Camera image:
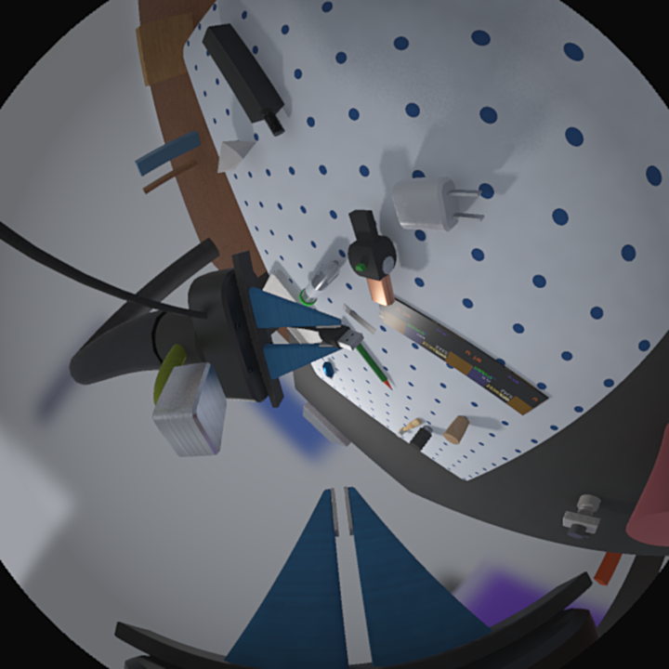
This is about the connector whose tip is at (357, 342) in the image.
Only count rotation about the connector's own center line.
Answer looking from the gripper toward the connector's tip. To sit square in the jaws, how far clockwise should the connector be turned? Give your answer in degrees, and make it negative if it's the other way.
-20.3
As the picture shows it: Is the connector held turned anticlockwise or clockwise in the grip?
Anticlockwise
